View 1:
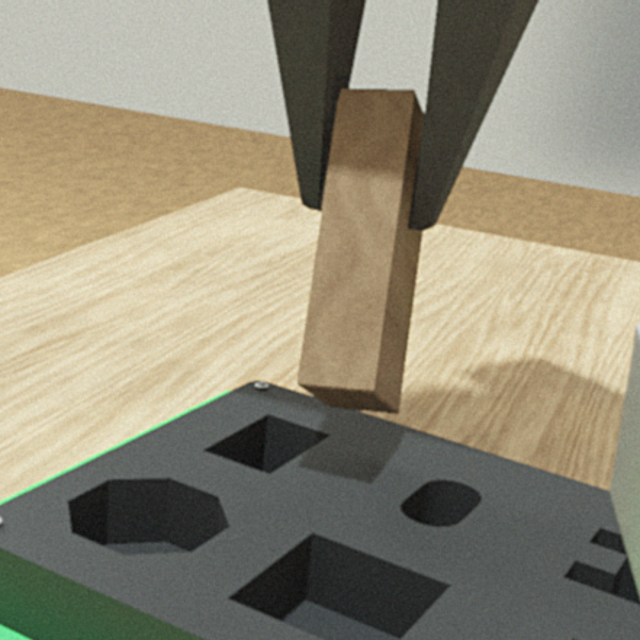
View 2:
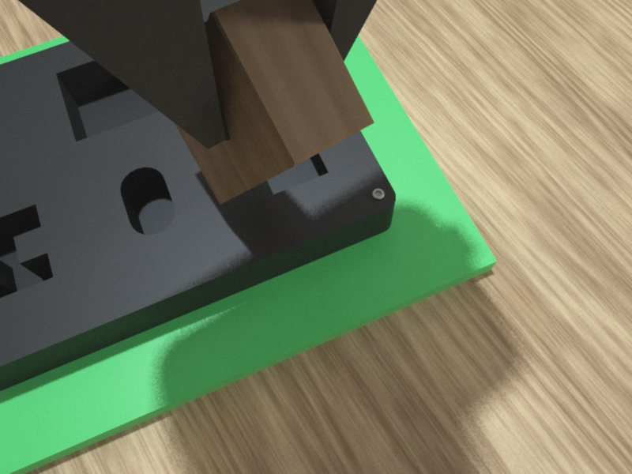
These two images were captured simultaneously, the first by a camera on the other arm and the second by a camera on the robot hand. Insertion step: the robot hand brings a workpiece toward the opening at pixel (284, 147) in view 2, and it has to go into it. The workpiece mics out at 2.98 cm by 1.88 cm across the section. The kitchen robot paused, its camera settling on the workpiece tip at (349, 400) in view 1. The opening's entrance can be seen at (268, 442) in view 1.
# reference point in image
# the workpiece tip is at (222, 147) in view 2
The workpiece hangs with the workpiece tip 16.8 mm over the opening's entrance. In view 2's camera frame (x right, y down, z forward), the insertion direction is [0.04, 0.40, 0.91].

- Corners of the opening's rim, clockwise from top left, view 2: (241, 123), (293, 104), (328, 172), (273, 194)
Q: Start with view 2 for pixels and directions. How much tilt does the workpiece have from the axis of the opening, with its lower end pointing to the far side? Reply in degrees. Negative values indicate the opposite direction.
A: 27
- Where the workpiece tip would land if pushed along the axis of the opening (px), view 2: (232, 175)
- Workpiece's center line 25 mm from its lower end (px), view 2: (239, 130)
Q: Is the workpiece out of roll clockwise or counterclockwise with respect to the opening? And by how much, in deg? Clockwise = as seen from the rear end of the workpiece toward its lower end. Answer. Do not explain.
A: 10° counterclockwise
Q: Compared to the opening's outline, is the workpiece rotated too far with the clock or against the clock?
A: against
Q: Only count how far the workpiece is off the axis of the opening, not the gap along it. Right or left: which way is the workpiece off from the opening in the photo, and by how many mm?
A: Left, 19.3 mm
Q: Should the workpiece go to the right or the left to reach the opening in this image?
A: The right
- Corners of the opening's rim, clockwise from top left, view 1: (202, 450), (268, 414), (331, 435), (269, 474)
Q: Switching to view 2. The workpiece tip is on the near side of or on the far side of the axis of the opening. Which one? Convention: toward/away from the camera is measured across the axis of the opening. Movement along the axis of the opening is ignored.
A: Near side
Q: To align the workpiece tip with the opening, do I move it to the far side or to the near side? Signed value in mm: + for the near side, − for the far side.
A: -5.9
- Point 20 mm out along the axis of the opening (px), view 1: (275, 370)
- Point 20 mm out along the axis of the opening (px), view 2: (277, 111)
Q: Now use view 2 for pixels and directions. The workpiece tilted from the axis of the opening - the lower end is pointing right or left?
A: Left
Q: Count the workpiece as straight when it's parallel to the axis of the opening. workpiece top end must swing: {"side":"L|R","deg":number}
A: {"side":"L","deg":16}
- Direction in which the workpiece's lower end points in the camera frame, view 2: [-0.35, 0.03, 0.94]
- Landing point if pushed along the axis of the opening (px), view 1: (341, 461)
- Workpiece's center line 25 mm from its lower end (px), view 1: (363, 302)
